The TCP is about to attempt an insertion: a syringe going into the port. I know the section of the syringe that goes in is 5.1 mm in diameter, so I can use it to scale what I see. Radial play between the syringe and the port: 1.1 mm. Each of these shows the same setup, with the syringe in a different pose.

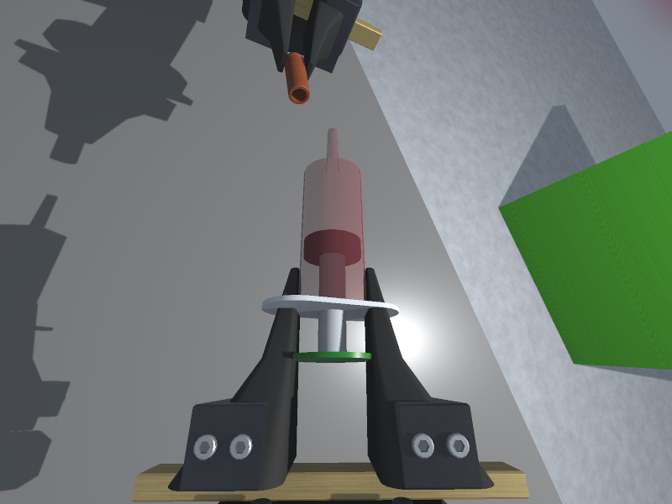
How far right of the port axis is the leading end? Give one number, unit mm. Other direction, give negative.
+11.9
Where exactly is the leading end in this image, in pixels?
x=332, y=131
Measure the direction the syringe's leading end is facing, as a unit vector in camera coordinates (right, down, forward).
[0.00, -0.92, 0.39]

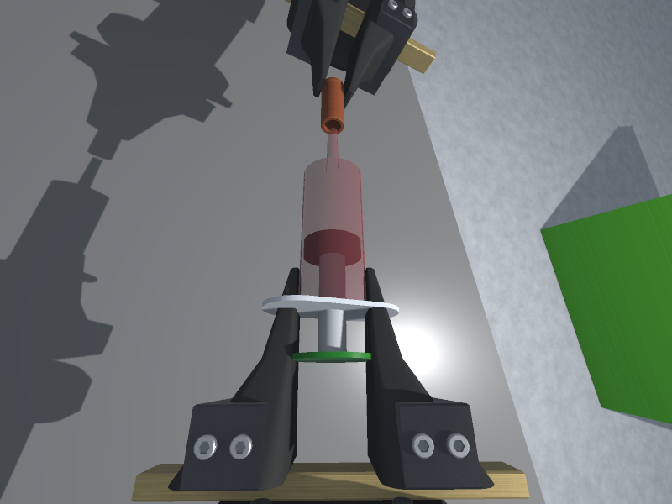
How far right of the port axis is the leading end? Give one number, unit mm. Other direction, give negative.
0.0
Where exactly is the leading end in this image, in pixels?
x=332, y=131
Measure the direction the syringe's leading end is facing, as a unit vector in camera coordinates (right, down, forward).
[0.00, -0.92, 0.39]

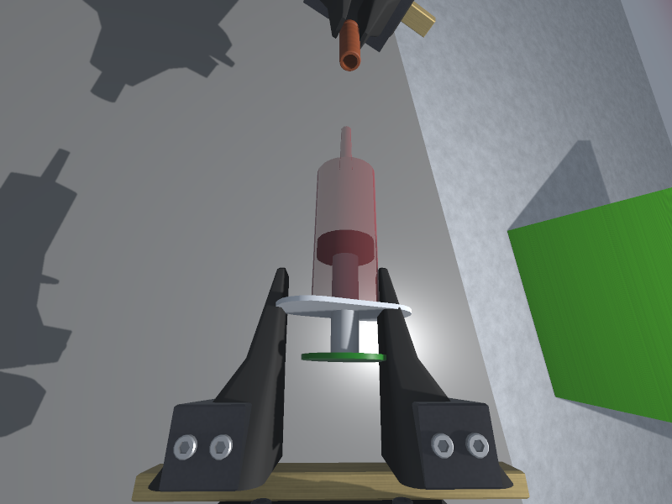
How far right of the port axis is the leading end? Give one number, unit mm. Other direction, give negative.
-2.6
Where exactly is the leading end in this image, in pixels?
x=346, y=129
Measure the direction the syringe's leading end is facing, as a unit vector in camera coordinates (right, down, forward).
[0.02, -0.93, 0.38]

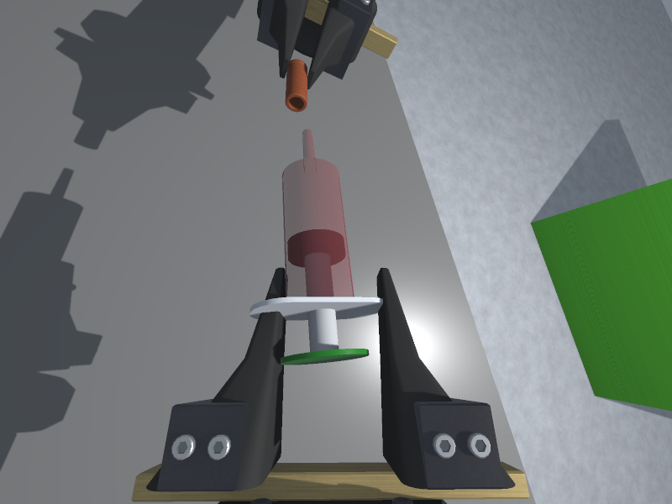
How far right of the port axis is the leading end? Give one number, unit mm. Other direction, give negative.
+5.2
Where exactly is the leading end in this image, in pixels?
x=307, y=132
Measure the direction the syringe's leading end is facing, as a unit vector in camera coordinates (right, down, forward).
[-0.10, -0.91, 0.40]

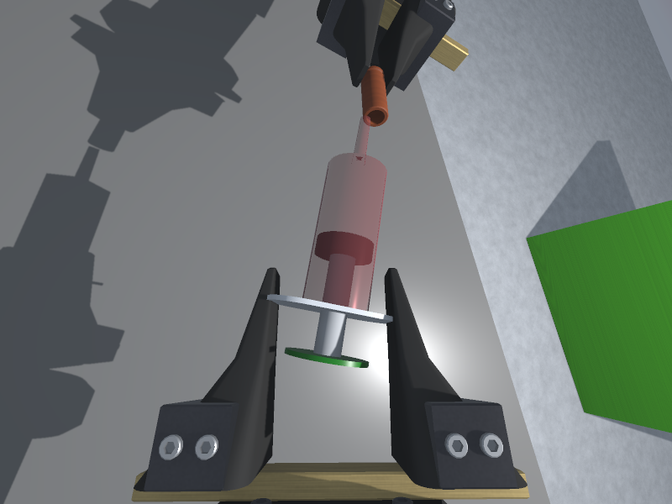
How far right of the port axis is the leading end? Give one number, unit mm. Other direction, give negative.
-4.1
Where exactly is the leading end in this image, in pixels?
x=365, y=119
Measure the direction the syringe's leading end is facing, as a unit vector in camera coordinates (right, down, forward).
[0.16, -0.95, 0.26]

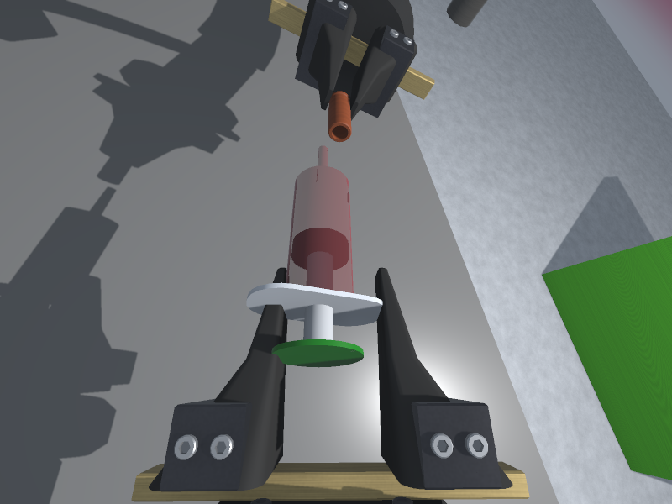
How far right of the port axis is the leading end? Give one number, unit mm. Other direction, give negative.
-7.5
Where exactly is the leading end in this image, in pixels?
x=323, y=149
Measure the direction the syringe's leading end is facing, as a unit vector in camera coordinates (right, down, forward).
[0.00, -0.85, 0.53]

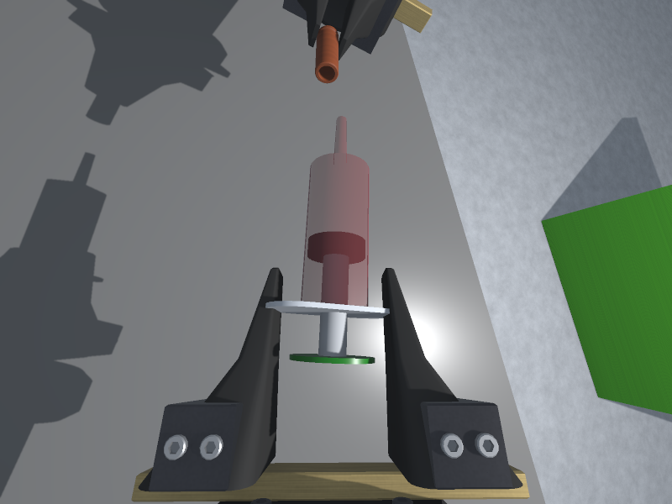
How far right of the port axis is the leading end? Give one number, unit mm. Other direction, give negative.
+6.5
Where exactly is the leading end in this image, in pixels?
x=341, y=119
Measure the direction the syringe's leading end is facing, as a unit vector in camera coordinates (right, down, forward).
[0.04, -0.96, 0.29]

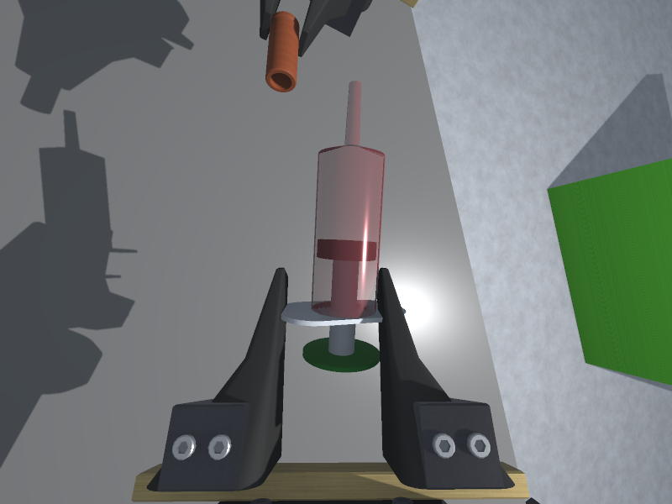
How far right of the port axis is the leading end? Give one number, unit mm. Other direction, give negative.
+24.9
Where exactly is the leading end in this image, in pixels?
x=355, y=83
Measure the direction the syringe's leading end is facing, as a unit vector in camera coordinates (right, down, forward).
[0.05, -1.00, -0.07]
